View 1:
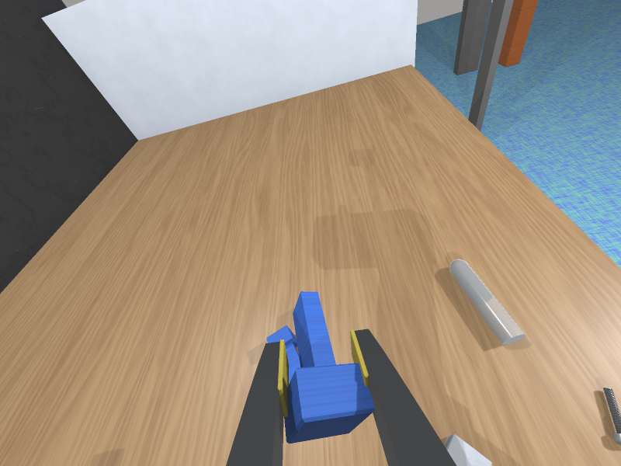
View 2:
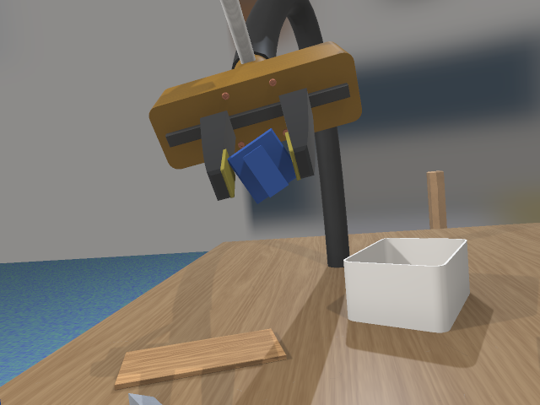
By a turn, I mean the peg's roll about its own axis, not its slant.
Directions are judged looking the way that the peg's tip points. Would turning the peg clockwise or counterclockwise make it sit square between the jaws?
counterclockwise
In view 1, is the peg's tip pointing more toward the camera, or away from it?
away
